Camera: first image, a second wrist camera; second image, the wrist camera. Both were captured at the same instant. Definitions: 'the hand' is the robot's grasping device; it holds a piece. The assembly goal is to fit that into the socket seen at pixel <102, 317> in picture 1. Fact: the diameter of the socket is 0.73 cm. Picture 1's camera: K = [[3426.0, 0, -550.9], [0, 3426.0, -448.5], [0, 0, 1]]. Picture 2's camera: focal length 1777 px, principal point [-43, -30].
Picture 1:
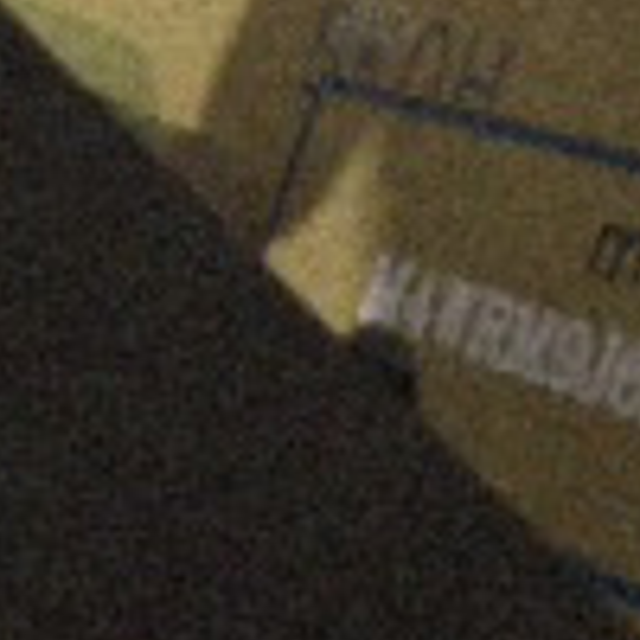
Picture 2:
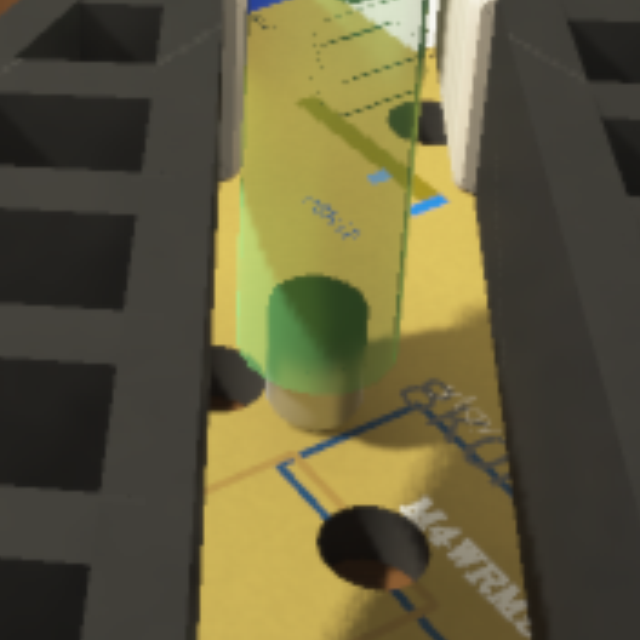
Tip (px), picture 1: [200, 232]
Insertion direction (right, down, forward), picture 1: [0.89, 0.38, 0.24]
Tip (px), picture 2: [312, 400]
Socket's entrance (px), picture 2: [215, 378]
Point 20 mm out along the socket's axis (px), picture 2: [221, 154]
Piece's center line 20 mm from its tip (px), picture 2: [326, 172]
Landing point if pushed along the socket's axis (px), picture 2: [312, 406]
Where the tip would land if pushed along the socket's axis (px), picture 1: [213, 237]

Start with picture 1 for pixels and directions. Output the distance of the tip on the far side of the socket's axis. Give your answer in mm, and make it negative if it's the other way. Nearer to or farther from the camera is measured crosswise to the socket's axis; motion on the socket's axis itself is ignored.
-5.9

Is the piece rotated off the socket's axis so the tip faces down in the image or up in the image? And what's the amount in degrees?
0°

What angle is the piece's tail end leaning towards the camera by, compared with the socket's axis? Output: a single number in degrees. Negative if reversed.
0
